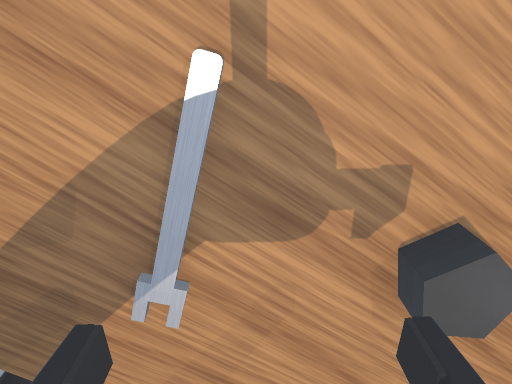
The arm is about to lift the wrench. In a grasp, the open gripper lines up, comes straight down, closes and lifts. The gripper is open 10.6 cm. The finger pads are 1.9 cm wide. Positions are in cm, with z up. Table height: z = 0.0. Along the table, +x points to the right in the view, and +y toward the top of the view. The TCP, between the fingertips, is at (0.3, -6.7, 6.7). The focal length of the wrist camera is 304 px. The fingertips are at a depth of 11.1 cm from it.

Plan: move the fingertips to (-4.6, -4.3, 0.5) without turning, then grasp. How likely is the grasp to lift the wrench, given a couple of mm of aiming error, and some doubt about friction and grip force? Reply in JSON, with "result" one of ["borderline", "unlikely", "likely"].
{"result": "borderline"}

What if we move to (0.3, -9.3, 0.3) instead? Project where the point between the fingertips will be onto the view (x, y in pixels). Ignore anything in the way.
(253, 281)

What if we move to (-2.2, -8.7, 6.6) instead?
(188, 377)

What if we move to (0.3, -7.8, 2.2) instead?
(251, 282)

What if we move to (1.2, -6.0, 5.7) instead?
(277, 303)

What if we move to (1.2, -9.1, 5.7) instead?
(273, 361)
